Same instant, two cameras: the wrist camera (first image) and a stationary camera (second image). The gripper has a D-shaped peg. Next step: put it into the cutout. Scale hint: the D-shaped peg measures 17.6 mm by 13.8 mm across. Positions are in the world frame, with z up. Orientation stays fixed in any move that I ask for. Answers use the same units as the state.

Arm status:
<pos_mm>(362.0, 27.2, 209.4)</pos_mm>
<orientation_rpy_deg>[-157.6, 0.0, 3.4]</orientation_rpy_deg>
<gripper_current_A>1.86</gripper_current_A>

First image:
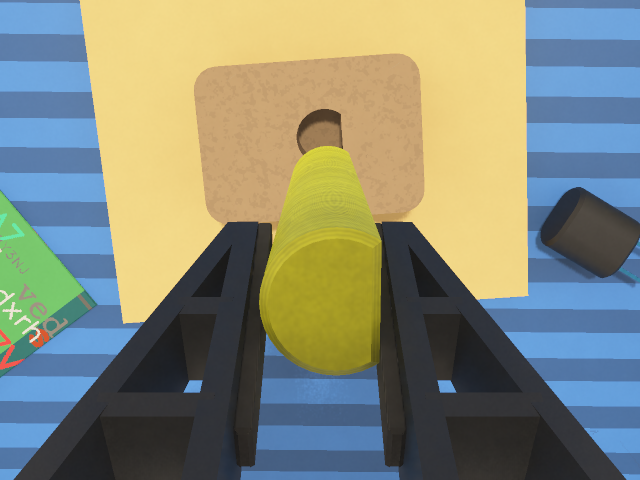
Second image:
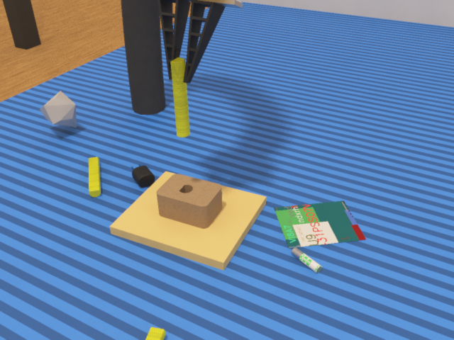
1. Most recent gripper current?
1.86 A

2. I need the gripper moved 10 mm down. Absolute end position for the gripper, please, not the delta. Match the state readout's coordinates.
(362.0, 27.2, 199.4)
